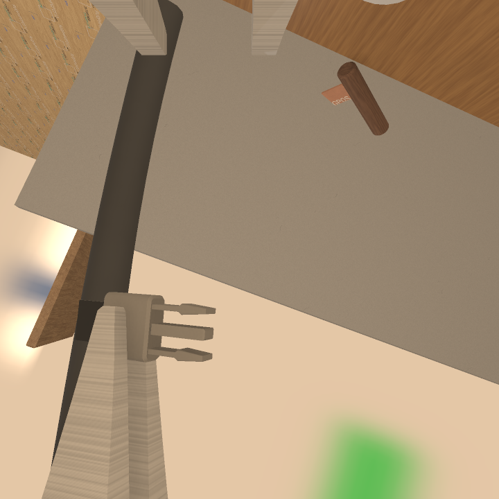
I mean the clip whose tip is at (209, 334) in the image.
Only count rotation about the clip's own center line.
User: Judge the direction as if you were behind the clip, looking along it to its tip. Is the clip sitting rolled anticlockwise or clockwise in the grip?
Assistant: Clockwise
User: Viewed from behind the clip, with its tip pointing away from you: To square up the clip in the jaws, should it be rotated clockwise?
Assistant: No
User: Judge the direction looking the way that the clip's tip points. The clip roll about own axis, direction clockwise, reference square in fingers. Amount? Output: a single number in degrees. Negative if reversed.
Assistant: 5
